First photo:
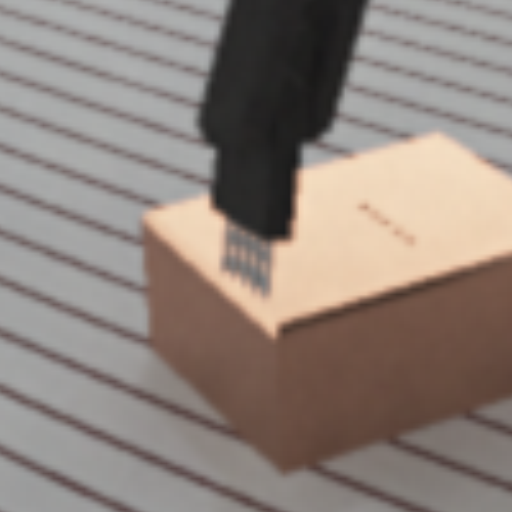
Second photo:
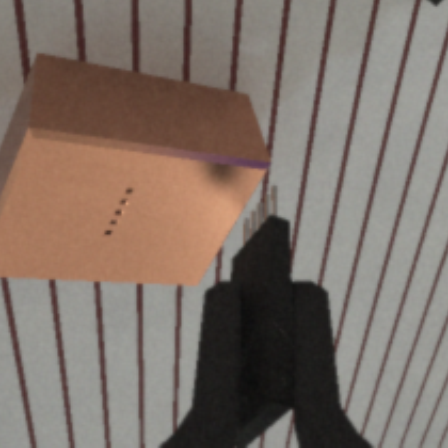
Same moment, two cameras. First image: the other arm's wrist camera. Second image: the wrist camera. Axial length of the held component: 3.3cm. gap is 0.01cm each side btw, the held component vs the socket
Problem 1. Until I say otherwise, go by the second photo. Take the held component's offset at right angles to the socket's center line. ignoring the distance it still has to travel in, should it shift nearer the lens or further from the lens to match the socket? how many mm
nearer the lens, 4.4 mm

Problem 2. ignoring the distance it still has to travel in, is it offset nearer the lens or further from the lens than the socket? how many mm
further from the lens, 4.4 mm

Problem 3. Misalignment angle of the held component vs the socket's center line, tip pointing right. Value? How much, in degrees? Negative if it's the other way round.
15

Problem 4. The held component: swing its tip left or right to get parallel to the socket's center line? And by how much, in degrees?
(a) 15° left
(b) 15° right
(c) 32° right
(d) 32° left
a

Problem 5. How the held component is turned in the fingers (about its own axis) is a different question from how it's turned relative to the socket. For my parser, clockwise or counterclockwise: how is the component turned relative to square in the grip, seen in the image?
clockwise

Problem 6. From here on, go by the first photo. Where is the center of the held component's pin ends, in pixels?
(244, 285)

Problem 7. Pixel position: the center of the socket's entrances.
(387, 223)

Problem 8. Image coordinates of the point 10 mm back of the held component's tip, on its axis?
(252, 197)

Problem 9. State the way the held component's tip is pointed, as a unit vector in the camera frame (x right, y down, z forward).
[-0.11, 0.99, 0.07]

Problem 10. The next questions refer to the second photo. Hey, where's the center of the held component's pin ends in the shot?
(260, 203)

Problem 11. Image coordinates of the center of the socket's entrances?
(118, 212)

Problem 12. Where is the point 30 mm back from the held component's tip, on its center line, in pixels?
(258, 400)

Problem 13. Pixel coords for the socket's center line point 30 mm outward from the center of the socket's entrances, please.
(130, 415)

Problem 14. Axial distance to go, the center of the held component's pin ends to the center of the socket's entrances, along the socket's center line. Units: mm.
2.1 mm

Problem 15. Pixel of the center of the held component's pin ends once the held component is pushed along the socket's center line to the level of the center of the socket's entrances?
(257, 193)

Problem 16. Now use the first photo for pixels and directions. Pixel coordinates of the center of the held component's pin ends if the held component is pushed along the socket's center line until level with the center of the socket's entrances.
(245, 303)
